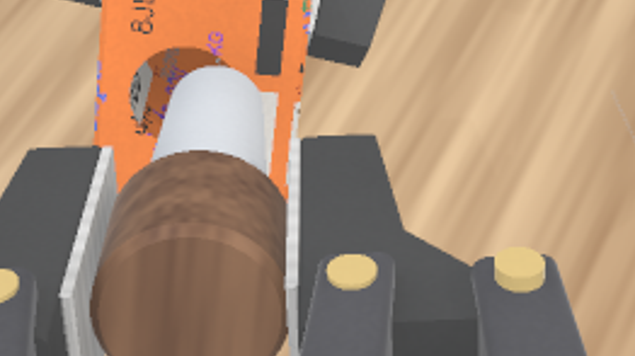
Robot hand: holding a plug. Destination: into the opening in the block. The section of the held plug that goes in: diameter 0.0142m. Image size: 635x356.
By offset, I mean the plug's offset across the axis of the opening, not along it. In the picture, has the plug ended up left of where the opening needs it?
No

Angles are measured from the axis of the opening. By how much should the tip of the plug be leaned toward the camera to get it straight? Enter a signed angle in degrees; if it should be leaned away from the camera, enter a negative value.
1.8°

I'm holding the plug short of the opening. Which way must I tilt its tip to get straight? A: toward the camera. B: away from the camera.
A

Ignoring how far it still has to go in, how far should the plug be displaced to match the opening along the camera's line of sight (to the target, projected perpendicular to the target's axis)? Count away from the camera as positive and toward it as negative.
+1.1 mm

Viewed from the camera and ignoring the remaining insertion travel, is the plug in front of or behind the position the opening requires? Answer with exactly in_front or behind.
in_front
